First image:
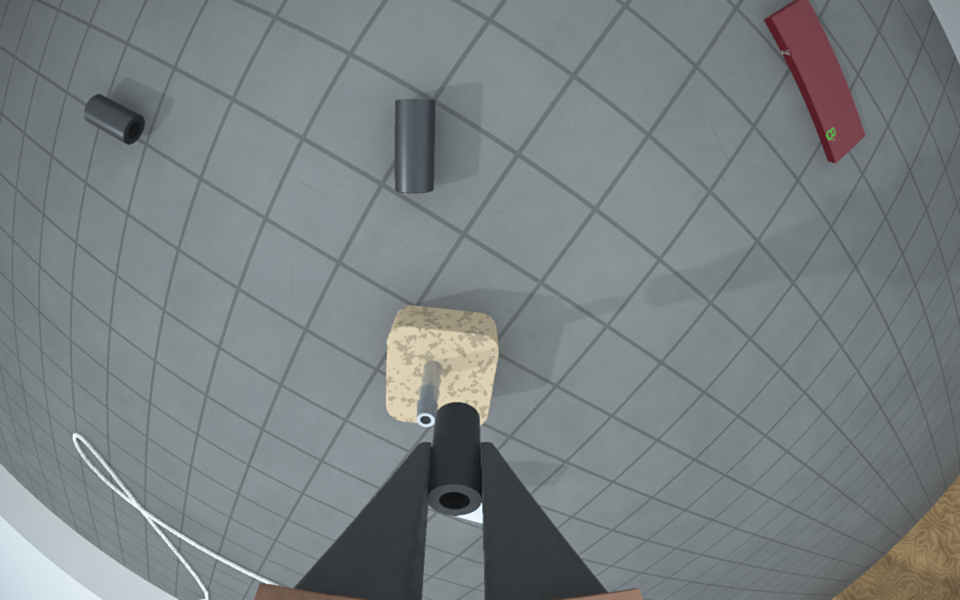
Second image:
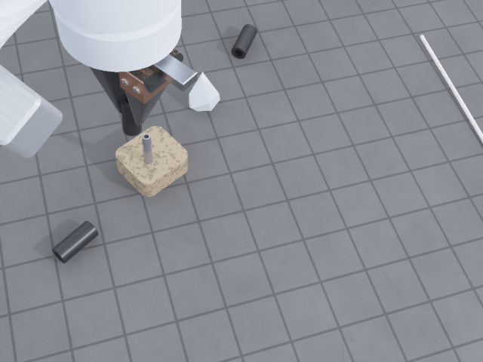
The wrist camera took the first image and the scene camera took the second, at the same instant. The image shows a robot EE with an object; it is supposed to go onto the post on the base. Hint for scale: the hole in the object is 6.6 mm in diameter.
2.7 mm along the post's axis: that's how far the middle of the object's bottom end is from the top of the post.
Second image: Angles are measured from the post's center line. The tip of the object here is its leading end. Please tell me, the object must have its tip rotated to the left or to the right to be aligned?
To the right.
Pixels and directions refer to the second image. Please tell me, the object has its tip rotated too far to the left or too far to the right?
Too far to the left.
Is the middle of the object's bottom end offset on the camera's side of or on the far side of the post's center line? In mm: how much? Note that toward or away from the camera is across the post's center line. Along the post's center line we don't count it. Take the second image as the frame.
5 mm to the far side
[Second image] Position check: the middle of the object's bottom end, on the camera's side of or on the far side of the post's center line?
far side
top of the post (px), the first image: (425, 420)
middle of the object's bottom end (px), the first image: (457, 418)
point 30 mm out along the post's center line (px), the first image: (414, 506)
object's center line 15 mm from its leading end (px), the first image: (455, 460)
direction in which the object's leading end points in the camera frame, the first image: [-0.02, -0.45, 0.89]
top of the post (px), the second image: (146, 136)
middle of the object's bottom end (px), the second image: (132, 129)
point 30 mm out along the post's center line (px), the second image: (143, 105)
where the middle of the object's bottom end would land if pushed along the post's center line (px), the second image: (132, 131)
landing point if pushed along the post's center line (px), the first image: (457, 411)
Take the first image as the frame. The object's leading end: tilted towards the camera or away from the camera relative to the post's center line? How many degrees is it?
2.9° towards
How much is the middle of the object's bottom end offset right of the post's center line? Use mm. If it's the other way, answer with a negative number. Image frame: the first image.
8
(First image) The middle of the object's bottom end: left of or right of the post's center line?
right
